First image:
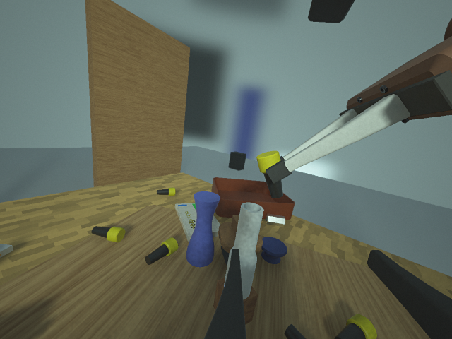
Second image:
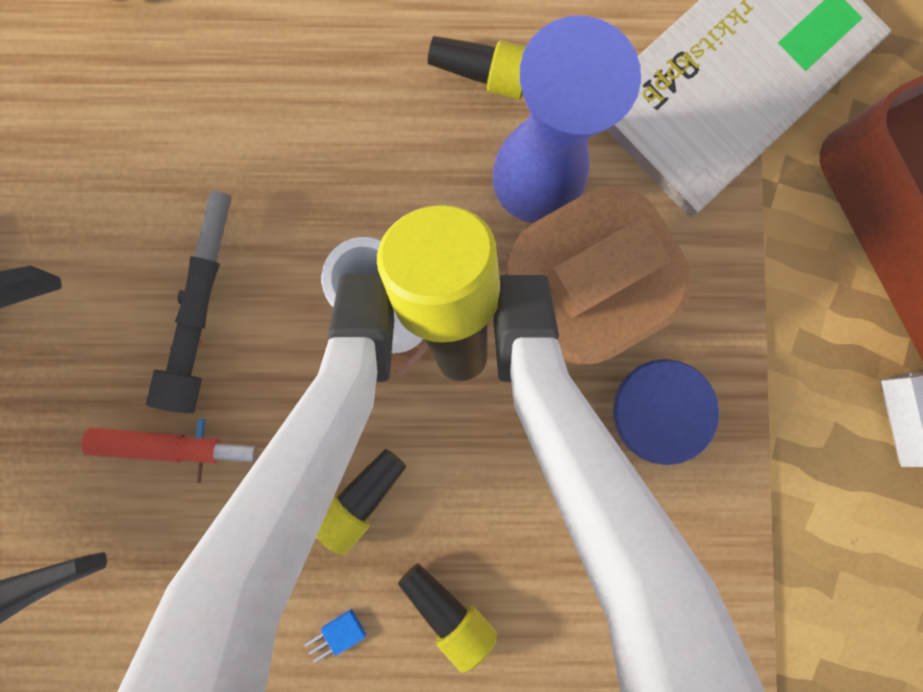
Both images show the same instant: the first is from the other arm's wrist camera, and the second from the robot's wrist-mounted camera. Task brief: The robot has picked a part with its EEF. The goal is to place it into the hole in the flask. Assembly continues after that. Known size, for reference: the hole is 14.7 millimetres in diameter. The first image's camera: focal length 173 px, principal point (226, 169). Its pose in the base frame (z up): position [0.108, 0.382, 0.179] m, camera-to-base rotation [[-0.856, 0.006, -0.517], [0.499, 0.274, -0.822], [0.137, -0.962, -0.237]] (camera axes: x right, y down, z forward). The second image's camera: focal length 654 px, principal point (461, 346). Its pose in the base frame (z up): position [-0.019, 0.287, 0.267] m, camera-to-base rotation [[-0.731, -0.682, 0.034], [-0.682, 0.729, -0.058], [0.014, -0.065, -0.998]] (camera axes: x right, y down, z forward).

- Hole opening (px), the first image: (252, 207)
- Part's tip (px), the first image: (277, 195)
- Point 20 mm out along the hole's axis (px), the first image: (256, 184)
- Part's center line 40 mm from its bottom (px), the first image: (267, 154)
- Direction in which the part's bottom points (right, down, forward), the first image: [0.28, 0.93, 0.23]
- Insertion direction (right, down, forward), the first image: [-0.14, 0.96, 0.24]
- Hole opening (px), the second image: (362, 277)
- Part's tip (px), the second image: (462, 357)
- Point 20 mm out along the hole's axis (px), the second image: (349, 260)
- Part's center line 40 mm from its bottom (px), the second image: (435, 251)
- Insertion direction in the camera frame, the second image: [-0.01, 0.07, 1.00]
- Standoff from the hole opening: 7.3 mm
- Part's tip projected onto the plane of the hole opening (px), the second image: (461, 359)
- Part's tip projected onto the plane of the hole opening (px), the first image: (275, 202)

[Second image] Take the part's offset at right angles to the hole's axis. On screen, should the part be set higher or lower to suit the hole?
higher

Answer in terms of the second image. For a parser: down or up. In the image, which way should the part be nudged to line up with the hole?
up

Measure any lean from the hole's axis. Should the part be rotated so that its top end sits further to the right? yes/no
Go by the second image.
yes

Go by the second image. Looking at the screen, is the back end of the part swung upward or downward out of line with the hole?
upward

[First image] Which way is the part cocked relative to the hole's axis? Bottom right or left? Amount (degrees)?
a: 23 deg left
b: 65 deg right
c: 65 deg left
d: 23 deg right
d

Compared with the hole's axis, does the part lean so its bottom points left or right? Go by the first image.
Right
